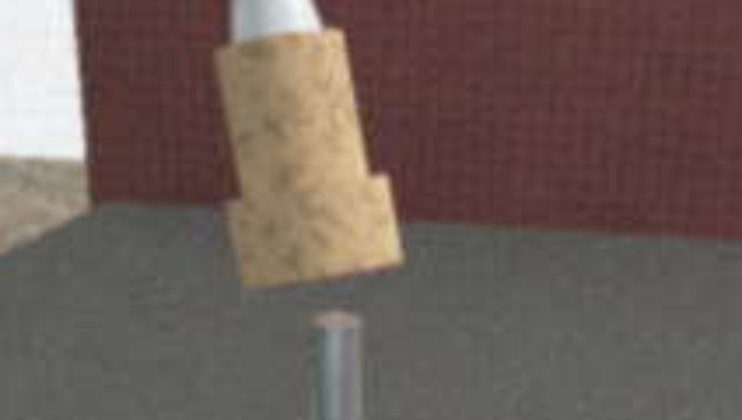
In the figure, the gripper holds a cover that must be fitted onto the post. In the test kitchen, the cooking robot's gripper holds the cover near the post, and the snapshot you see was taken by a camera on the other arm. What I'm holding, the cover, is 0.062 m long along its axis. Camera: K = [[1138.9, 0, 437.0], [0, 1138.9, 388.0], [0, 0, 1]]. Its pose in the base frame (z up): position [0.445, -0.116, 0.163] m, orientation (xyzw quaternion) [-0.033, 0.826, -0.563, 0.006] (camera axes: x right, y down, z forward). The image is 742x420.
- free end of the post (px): [335, 319]
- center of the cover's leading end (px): [323, 276]
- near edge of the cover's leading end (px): [318, 280]
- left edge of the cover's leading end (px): [243, 291]
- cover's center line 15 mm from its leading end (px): [295, 129]
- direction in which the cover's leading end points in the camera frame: [0.17, 0.97, 0.15]
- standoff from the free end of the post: 5 mm
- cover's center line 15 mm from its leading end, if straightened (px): [321, 128]
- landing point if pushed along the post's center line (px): [323, 319]
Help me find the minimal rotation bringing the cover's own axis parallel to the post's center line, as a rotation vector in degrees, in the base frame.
[-12, -12, 0]
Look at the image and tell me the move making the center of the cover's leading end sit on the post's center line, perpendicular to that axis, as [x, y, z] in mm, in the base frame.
[-1.2, -0.2, 0.0]
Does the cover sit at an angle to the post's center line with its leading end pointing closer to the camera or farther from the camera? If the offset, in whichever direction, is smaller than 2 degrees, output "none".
closer
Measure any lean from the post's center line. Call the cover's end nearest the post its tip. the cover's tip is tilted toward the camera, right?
yes
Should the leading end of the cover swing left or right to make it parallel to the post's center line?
left
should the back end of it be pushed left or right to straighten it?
right
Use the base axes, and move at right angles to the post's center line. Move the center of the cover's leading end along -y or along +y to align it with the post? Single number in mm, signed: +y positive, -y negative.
0
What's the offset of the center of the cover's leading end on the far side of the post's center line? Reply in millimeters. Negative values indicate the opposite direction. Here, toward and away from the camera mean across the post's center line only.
0
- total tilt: 17 degrees
